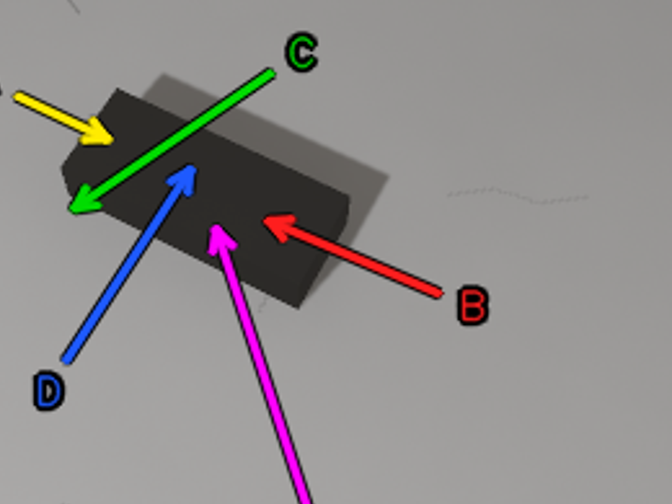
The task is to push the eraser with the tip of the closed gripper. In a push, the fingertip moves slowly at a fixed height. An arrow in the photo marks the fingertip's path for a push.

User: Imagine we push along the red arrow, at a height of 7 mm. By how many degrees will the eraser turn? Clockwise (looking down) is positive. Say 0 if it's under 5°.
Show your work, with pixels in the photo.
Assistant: The push goes from (438, 293) to (268, 220).
In the photo, it goes mostly left.
The center of mass is at (204, 195).
The push's line passes through the center of mass.
Pushing left, through the center of mass, slides it with almost no turn.
Answer: 0
